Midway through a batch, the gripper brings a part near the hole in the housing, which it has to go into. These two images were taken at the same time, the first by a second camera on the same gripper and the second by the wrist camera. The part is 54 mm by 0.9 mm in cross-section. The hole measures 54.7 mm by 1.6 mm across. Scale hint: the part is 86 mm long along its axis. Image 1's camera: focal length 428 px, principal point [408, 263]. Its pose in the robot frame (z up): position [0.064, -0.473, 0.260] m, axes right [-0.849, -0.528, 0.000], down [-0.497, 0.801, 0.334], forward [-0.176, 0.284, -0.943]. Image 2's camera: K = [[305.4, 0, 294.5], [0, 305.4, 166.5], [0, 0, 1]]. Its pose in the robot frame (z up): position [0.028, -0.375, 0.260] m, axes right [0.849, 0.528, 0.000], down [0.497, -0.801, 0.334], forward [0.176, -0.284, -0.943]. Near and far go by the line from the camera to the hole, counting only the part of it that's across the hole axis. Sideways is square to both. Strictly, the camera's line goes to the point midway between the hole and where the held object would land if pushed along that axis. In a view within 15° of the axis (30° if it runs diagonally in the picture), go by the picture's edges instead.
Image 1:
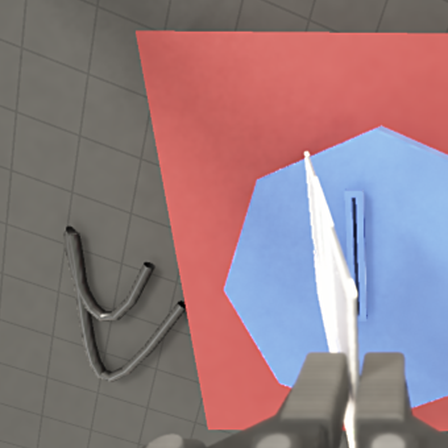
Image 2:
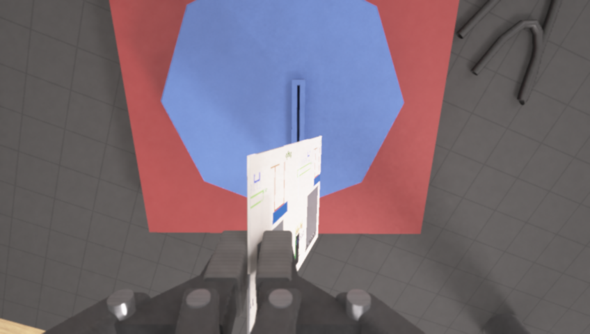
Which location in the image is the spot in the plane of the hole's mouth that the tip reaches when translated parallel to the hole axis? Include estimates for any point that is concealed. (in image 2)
[315, 168]
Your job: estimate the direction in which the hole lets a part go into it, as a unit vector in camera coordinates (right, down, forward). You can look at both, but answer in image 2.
[0.00, -0.33, 0.94]
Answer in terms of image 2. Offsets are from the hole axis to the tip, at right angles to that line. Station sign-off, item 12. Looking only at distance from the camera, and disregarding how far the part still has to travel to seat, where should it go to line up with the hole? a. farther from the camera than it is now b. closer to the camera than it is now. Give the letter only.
b
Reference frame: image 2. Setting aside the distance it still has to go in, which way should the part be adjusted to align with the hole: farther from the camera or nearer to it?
Nearer
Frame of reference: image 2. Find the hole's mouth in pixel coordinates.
[298, 132]
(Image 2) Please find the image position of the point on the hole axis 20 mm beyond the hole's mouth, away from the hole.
[298, 141]
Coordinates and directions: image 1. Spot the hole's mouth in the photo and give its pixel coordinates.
[356, 259]
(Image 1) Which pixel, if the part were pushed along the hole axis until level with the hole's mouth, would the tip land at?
[328, 209]
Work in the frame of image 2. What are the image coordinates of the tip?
[318, 187]
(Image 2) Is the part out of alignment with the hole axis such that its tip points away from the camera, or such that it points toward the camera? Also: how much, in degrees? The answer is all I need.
12.5° away
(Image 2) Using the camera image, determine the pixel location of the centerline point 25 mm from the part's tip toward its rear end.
[307, 199]
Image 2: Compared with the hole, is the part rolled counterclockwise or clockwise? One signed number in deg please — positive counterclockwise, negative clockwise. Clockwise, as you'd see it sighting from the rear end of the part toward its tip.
+0.4
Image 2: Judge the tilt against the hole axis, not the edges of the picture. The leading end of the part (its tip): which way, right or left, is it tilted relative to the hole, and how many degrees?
Right, 15.0°
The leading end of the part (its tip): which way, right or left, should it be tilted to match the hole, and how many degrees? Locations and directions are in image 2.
Left, 15.0°
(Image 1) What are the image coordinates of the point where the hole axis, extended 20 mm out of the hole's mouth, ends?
[350, 276]
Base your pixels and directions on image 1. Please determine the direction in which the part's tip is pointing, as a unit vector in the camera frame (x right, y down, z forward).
[-0.29, -0.48, 0.83]
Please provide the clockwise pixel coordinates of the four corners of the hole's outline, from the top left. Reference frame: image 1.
[351, 199], [355, 199], [359, 314], [356, 314]
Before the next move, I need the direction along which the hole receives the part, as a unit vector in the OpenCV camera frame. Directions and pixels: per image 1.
[0.00, -0.33, 0.94]
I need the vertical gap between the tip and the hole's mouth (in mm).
30.4
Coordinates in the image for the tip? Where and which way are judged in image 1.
[313, 228]
